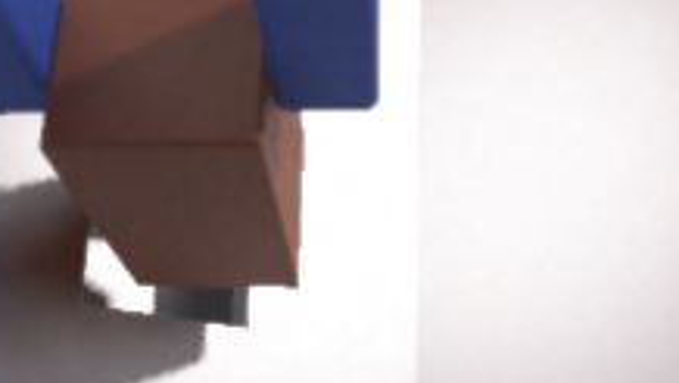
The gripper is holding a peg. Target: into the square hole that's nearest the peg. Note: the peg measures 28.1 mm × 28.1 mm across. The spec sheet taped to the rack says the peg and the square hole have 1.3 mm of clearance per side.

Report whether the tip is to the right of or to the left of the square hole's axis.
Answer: right
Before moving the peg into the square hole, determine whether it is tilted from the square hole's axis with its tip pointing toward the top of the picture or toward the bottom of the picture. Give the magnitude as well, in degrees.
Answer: down, 1.1°
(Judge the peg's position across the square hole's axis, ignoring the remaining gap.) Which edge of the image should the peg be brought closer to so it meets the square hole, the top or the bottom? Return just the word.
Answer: bottom
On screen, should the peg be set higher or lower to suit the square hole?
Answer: lower
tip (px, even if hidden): (223, 212)
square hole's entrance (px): (172, 233)
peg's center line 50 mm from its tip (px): (172, 82)
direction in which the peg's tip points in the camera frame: [0.01, 0.29, 0.96]
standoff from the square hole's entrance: 12.8 mm
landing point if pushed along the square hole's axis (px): (198, 232)
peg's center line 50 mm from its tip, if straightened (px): (352, 105)
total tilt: 28.6°
